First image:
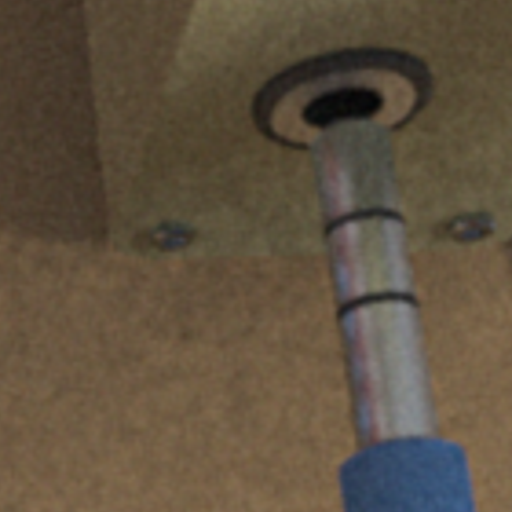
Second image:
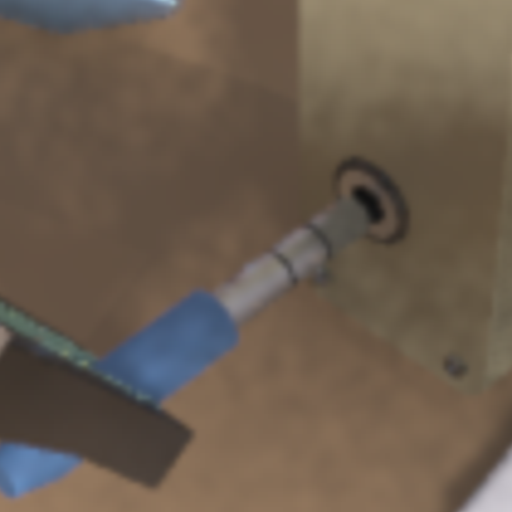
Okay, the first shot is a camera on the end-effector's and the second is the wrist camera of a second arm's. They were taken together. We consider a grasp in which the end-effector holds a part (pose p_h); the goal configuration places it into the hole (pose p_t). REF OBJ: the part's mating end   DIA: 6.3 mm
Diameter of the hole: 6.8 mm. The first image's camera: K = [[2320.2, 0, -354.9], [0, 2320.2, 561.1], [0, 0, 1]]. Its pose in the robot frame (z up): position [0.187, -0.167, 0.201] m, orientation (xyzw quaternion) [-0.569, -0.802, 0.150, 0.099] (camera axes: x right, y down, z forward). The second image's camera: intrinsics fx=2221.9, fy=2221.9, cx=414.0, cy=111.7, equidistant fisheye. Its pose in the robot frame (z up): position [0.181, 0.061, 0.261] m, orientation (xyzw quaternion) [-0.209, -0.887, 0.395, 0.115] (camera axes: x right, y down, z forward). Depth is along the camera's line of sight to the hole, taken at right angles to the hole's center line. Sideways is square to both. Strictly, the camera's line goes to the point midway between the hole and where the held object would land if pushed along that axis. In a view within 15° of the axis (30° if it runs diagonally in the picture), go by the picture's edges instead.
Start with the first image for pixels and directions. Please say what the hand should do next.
It's lined up and straight, so slide it straight in.
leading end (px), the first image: (347, 130)
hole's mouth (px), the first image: (342, 107)
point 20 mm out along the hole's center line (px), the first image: (376, 323)
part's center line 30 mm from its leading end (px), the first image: (401, 463)
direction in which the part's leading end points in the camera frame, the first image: [-0.03, -0.93, 0.35]
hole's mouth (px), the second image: (367, 204)
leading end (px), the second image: (357, 211)
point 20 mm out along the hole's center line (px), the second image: (273, 273)
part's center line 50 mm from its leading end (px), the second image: (110, 396)
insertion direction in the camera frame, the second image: [0.66, -0.48, 0.58]
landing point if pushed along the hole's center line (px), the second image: (368, 203)
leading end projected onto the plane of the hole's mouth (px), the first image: (344, 107)

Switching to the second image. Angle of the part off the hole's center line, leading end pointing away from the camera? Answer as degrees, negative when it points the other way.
0
